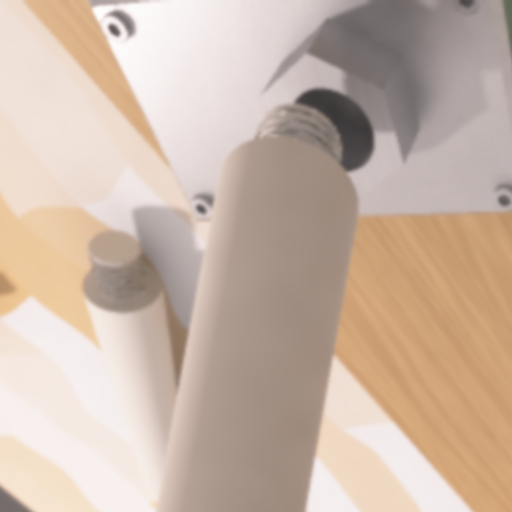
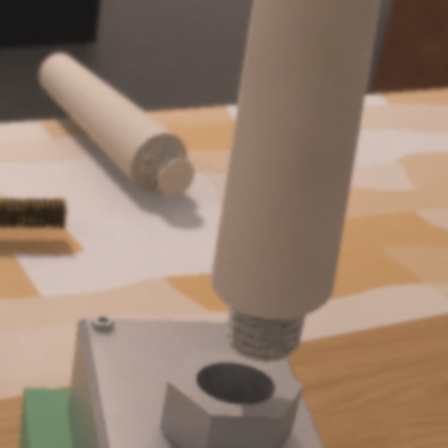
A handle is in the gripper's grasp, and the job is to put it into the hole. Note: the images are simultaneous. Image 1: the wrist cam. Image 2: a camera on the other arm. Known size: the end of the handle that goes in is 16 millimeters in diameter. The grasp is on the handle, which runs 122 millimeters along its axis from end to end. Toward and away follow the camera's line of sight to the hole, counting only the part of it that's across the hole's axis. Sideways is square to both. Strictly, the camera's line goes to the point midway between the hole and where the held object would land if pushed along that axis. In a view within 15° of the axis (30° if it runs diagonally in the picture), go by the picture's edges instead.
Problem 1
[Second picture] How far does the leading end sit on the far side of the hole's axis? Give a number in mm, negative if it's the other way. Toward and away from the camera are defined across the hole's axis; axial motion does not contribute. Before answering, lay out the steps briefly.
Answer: The second picture: leading end at (262, 339), hole at (235, 383)
The first picture: leading end at (300, 140), hole at (332, 131)
Let g be the gap along the axis, d the offset away from the second picture's camera, and s the offset to the right in the second picture
s ≈ 3.6 mm
In the second picture it looks 10.2 mm out along the axis: 0.86 g + 0.52 d = 10.2
In the first picture it looks -4.1 mm across the axis (right is positive): -0.9 d - 0.45 s = -4.1
Solving: g = 10.2 mm, d = 2.8 mm
Answer: 2.8
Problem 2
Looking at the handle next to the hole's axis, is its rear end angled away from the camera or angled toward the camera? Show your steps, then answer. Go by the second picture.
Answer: If it were straight, the handle would be seen about 61° from end-on
It's seen about 49° from end-on
Its rear end leans 61 - 49 = 12° toward the camera, so its leading end points away from the camera
Answer: toward
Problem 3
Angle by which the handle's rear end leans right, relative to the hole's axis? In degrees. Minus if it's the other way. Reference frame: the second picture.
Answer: -2
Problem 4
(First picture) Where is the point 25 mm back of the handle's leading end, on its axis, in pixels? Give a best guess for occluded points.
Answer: (283, 234)
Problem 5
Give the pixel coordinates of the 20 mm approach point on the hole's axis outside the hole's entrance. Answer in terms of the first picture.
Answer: (299, 193)
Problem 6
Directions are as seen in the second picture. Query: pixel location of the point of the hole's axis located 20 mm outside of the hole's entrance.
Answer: (252, 301)
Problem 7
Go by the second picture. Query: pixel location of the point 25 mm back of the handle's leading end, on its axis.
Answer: (277, 244)
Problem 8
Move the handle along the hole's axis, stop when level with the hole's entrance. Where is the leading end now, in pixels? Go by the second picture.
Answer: (253, 379)
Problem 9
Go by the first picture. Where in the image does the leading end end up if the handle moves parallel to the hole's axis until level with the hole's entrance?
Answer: (317, 110)
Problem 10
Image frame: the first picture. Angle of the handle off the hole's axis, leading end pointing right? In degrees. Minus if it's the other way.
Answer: -12
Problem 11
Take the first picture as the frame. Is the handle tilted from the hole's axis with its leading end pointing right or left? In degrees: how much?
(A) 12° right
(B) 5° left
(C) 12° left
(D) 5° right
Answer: C
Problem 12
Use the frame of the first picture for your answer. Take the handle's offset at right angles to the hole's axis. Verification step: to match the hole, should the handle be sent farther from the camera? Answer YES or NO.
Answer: YES
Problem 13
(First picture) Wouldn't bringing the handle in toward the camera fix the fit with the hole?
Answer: No
